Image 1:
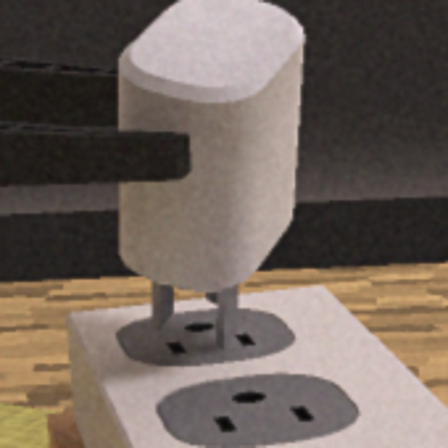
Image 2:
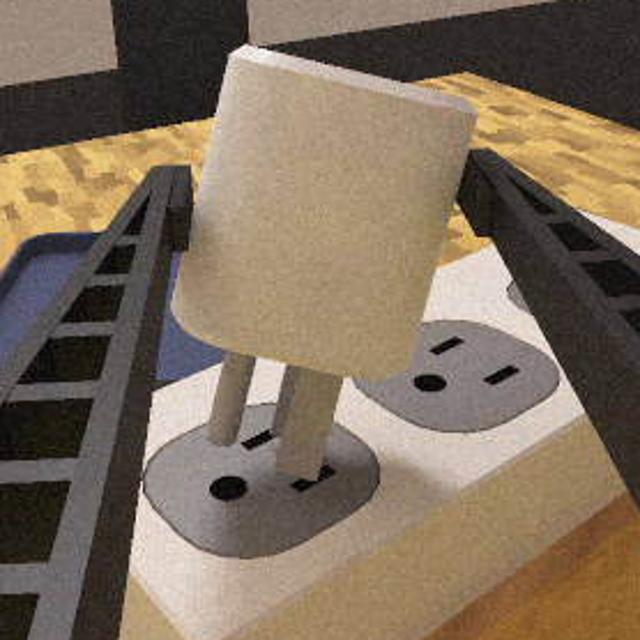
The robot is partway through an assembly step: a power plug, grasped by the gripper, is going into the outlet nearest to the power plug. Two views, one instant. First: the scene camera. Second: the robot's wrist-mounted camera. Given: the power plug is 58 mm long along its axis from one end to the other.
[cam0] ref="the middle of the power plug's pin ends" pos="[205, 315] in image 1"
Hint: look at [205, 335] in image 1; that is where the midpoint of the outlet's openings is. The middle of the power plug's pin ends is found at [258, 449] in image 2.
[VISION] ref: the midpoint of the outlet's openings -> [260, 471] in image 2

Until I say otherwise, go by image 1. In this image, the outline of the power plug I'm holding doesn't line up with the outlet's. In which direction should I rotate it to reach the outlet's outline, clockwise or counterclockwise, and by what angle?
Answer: Counterclockwise, 35°.

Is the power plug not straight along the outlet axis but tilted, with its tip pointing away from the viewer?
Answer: Yes

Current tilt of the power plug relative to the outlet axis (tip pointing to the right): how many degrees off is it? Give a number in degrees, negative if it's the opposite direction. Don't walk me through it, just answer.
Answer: -4
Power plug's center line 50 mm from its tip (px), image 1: [212, 80]
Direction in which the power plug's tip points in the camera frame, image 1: [-0.11, 0.80, 0.59]
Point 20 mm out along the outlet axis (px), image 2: [253, 357]
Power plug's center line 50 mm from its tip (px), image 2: [340, 126]
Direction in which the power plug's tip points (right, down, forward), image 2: [-0.23, 0.96, 0.13]
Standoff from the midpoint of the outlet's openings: 4 mm
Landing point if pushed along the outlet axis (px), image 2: [259, 470]
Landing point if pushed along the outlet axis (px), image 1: [206, 335]
